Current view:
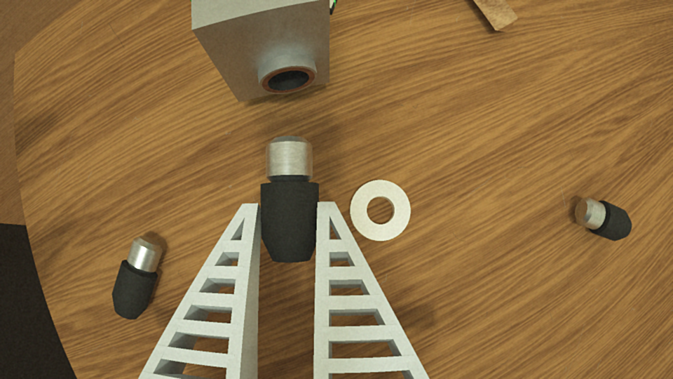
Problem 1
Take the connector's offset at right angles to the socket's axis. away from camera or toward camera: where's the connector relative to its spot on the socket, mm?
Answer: toward camera, 7.6 mm

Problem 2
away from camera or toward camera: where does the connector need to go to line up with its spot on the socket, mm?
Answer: away from camera, 7.6 mm

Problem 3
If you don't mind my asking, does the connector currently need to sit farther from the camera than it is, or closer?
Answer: farther

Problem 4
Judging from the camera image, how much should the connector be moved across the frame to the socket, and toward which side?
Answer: 3.3 mm toward the right

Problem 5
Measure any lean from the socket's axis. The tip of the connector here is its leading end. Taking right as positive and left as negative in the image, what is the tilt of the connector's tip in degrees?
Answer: 10.4°

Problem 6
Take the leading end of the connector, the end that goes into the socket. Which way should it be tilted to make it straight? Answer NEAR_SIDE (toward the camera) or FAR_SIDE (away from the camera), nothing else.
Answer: FAR_SIDE

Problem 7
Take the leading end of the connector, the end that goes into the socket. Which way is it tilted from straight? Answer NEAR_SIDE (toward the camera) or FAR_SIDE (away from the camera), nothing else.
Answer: NEAR_SIDE
